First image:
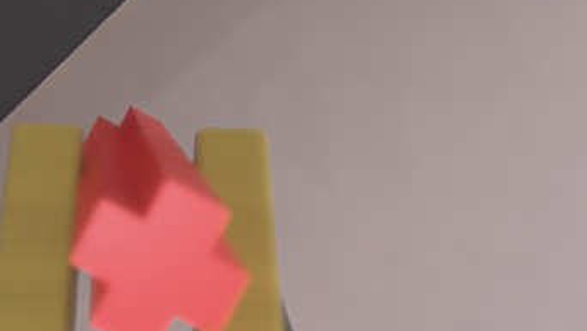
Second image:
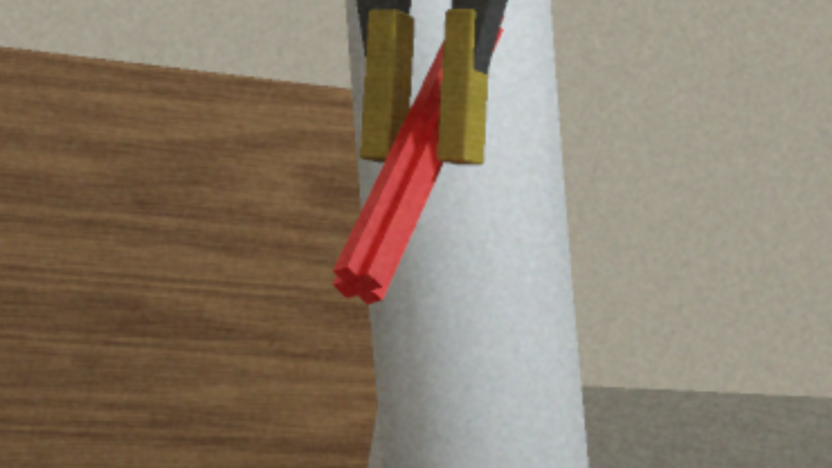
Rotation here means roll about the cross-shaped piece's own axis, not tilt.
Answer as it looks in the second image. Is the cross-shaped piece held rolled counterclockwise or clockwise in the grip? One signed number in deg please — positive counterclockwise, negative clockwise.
26

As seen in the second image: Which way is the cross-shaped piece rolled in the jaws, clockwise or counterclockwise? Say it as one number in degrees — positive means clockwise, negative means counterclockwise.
-26

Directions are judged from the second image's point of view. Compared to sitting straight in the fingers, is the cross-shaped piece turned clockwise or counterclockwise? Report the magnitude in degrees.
counterclockwise, 26 degrees

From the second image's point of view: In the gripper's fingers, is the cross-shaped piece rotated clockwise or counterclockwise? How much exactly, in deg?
counterclockwise, 26 degrees
